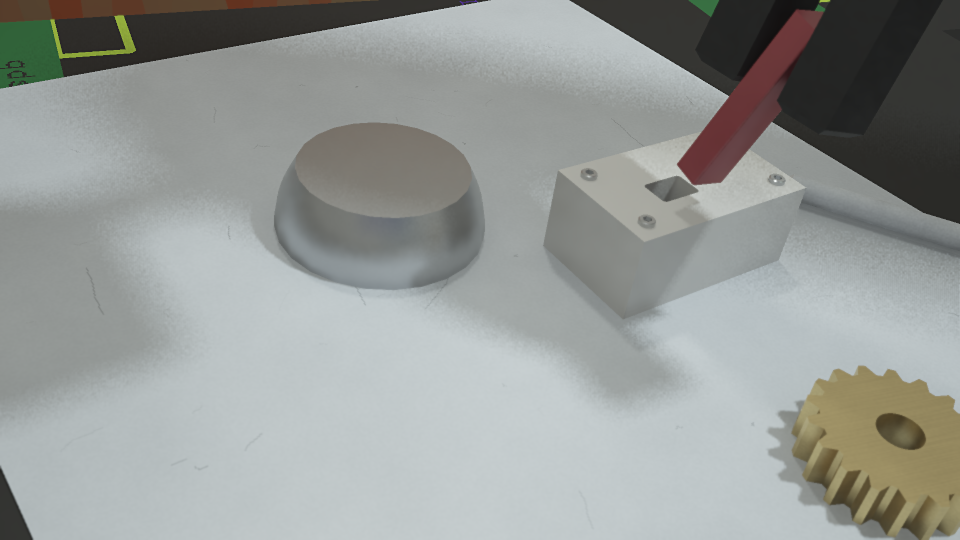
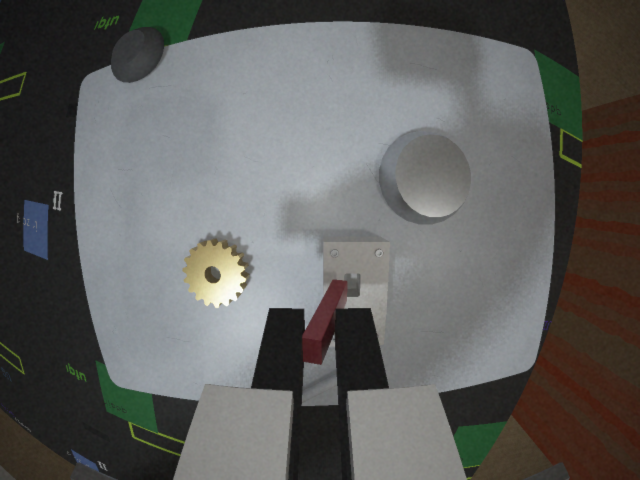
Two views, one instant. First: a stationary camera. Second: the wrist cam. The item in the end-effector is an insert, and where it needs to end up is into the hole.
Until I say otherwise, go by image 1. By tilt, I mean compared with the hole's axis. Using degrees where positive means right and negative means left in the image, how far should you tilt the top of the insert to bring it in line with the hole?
-19.4°
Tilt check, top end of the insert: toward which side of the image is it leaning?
Right
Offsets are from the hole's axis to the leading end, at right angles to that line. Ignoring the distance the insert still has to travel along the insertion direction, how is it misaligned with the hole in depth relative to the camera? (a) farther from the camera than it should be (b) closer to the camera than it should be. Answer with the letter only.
b
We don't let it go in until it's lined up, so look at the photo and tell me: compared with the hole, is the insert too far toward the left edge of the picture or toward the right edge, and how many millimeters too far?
Toward the right edge, 5.4 mm
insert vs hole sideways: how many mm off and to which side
5.4 mm, right
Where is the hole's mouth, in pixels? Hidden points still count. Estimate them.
[671, 188]
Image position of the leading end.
[699, 173]
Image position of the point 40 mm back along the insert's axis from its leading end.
[805, 41]
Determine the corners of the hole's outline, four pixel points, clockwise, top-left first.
[642, 185], [678, 174], [700, 191], [664, 202]
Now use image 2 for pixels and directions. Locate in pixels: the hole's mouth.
[352, 285]
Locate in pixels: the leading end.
[339, 290]
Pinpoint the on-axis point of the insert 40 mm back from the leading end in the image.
[315, 342]
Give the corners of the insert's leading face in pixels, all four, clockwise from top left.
[332, 279], [347, 280], [347, 301], [332, 299]
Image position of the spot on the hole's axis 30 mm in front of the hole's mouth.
[360, 306]
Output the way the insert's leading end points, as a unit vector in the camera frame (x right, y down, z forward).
[0.27, -0.31, 0.91]
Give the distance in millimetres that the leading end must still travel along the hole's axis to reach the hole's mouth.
8.6 mm
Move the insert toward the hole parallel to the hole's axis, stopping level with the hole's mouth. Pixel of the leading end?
[338, 285]
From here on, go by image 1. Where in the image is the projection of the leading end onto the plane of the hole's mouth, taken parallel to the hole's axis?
[690, 202]
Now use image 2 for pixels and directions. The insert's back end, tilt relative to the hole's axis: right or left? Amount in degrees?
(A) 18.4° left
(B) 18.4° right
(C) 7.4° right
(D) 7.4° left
A
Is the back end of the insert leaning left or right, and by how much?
Left, 18.4°
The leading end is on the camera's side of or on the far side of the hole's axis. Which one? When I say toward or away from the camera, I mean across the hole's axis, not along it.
Camera's side
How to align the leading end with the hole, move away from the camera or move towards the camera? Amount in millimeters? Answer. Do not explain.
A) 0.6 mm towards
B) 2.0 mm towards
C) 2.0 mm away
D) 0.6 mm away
C
